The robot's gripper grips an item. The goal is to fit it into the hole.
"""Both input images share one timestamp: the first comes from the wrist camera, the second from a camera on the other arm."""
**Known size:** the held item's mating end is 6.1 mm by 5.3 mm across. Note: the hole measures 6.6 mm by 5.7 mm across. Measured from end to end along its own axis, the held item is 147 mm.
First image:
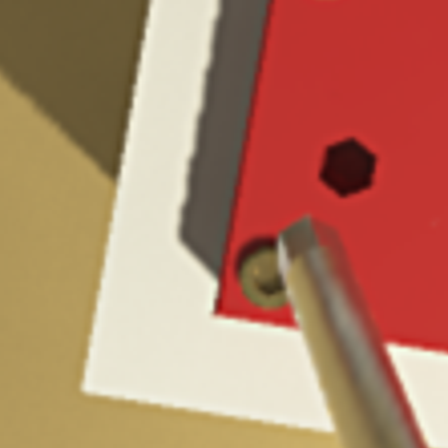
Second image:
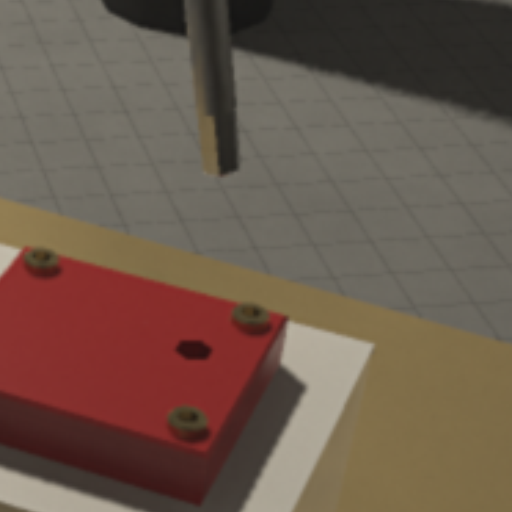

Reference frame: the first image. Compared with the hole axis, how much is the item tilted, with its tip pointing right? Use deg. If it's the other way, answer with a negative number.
-13

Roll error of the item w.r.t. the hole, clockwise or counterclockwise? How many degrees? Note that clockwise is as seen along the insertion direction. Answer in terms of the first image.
10 degrees counterclockwise

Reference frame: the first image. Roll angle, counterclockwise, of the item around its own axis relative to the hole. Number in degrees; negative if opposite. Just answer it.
10

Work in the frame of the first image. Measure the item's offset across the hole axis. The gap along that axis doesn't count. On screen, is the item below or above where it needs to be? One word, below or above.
above

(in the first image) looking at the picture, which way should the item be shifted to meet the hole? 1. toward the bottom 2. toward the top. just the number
1

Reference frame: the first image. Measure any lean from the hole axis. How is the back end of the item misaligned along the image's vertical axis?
Tilted down

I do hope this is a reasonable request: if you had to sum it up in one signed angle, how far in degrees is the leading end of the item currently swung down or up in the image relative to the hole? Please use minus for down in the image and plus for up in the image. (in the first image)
+3°
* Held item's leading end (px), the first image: [306, 245]
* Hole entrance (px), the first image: [347, 167]
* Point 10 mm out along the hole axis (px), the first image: [337, 190]
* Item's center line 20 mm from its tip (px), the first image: [334, 318]
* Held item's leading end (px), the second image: [222, 170]
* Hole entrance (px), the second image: [193, 349]
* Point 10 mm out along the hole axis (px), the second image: [201, 299]
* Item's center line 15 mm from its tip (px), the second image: [213, 76]
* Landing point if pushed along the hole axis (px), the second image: [194, 352]
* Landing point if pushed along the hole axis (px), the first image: [344, 160]

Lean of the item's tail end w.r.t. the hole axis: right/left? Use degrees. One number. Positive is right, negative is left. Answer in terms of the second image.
-13
